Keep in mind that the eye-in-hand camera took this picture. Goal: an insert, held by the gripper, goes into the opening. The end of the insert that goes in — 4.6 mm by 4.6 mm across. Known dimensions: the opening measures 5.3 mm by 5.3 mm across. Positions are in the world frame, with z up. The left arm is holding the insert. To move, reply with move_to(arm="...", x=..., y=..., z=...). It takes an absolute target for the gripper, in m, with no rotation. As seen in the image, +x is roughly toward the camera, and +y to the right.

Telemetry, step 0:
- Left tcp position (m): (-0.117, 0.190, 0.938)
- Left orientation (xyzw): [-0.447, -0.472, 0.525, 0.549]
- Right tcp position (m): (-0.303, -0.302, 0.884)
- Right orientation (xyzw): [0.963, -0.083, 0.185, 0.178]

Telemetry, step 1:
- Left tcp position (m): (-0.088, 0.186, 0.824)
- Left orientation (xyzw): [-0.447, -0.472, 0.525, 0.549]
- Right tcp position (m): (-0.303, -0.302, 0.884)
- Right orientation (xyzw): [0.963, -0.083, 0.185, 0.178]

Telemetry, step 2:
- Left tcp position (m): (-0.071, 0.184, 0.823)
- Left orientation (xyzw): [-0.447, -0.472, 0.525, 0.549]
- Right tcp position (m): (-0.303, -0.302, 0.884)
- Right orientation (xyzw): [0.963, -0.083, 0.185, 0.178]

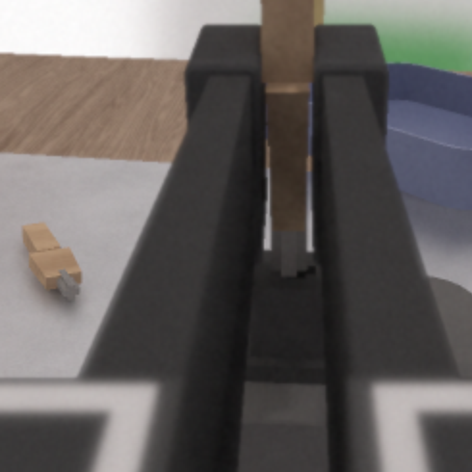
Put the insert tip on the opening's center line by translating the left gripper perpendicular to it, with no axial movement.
move_to(arm="left", x=-0.072, y=0.185, z=0.823)
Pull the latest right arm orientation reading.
[0.963, -0.083, 0.185, 0.178]
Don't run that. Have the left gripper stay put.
move_to(arm="left", x=-0.071, y=0.184, z=0.823)
